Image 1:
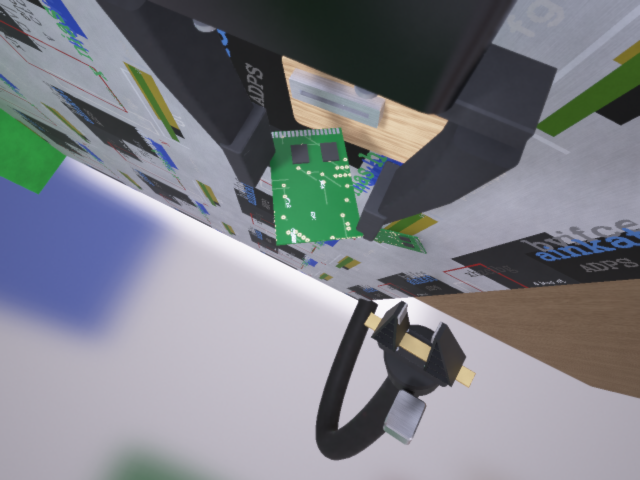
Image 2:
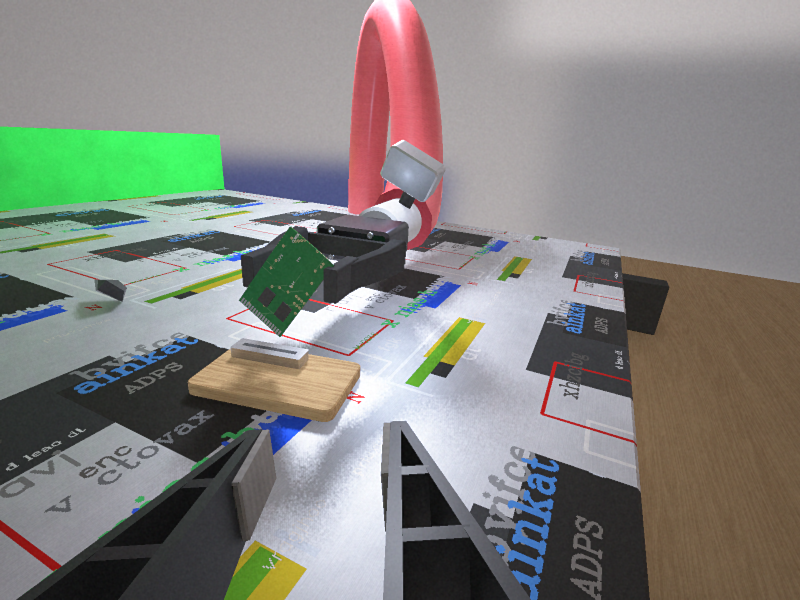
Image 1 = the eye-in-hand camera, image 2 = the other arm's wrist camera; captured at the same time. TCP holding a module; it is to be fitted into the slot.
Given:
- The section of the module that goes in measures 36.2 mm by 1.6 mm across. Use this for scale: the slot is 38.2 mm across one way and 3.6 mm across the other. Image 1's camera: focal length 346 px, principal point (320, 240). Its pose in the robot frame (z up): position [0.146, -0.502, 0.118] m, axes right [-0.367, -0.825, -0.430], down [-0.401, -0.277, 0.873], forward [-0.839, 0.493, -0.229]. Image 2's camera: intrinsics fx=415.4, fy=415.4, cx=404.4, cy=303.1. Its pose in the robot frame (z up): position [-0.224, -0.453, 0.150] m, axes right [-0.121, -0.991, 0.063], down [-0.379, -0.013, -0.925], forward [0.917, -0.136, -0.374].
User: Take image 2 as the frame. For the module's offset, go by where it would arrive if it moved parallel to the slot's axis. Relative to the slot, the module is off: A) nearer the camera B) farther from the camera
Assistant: B
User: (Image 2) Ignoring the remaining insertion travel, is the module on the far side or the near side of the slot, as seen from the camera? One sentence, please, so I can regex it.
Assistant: It is on the far side.
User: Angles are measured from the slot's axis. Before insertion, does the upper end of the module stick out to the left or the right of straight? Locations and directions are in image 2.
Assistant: right
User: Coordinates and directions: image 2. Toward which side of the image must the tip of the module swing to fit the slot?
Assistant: Right
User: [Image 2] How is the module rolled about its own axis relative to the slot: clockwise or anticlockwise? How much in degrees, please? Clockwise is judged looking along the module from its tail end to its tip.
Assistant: Clockwise, 5°
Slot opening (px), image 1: (333, 103)
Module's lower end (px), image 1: (304, 130)
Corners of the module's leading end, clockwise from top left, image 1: (267, 131), (341, 127), (340, 129), (267, 134)
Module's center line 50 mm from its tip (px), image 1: (317, 218)
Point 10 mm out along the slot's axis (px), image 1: (324, 119)
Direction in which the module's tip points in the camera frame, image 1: [-0.13, -0.89, 0.44]
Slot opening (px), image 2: (269, 348)
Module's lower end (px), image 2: (259, 318)
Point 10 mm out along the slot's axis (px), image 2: (268, 334)
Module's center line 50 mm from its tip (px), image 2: (302, 258)
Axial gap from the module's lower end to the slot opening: 20.1 mm
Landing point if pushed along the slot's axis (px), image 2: (261, 346)
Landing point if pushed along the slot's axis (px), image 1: (322, 98)
